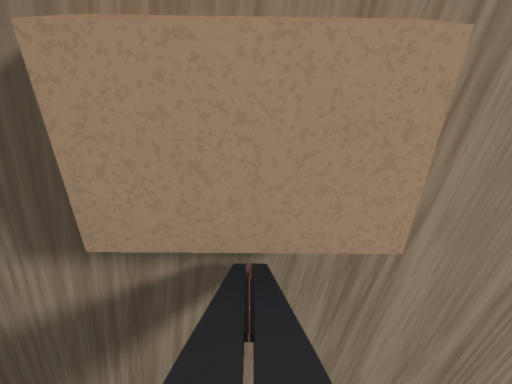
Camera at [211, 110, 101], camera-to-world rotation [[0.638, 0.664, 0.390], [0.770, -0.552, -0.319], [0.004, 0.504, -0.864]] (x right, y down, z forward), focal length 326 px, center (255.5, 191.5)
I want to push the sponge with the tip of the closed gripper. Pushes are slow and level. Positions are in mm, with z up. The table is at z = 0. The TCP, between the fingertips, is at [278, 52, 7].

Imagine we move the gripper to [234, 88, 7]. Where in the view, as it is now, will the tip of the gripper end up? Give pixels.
[248, 125]

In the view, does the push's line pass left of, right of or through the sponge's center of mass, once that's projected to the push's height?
Through it

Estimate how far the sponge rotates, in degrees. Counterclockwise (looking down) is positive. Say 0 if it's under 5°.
0

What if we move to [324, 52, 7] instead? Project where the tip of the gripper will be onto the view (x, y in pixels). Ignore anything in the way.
[317, 328]

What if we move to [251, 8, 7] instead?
[122, 282]
